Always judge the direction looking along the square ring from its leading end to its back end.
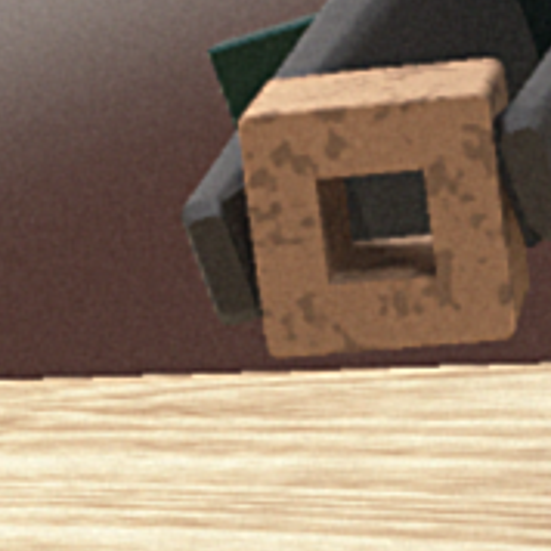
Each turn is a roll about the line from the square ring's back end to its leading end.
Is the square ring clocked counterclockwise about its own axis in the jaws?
No
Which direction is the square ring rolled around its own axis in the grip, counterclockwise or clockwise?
Clockwise
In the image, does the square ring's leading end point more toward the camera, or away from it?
Toward
